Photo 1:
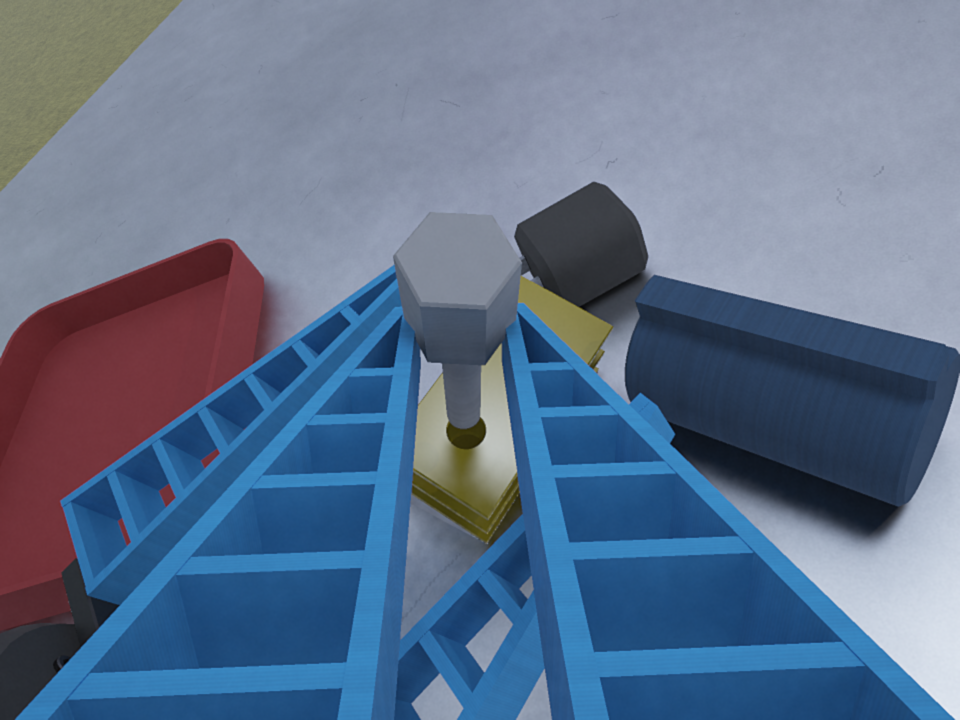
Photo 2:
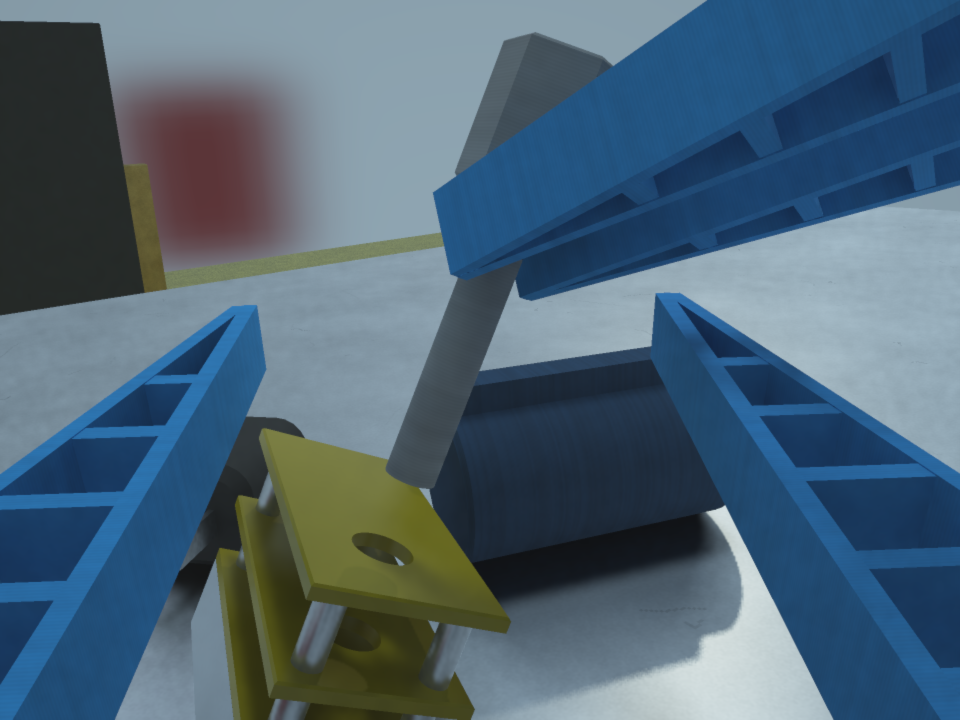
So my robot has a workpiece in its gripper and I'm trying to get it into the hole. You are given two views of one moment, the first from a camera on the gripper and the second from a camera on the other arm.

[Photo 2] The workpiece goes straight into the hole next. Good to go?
Yes. It's lined up and straight, so push it straight in.
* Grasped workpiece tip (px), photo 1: x=463, y=412
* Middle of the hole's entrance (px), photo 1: x=466, y=430
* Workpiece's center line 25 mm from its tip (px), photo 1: x=461, y=368
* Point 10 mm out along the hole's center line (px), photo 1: x=465, y=415
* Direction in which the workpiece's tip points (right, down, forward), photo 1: [0.00, 0.43, 0.90]
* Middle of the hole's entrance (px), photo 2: x=382, y=548
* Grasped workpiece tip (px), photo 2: x=409, y=476
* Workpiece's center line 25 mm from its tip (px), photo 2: x=467, y=328
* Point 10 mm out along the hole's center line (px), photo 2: x=404, y=491
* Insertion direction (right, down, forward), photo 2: [-0.36, 0.92, 0.13]
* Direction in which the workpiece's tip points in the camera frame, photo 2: [-0.36, 0.92, 0.13]
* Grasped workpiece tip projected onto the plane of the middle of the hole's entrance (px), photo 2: x=382, y=549
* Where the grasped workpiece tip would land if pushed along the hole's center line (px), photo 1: x=464, y=430
